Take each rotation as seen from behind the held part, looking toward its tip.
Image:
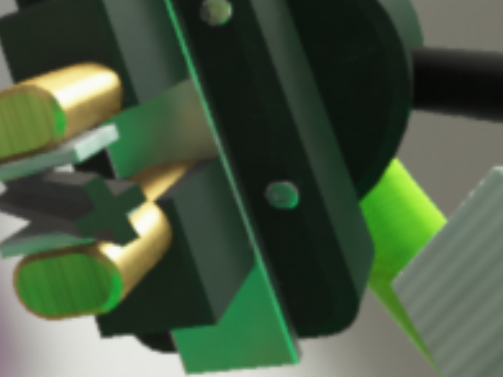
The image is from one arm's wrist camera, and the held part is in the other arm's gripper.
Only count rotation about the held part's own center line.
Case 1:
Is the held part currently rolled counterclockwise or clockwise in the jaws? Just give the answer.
Clockwise
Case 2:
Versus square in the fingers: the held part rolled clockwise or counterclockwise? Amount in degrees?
14° clockwise
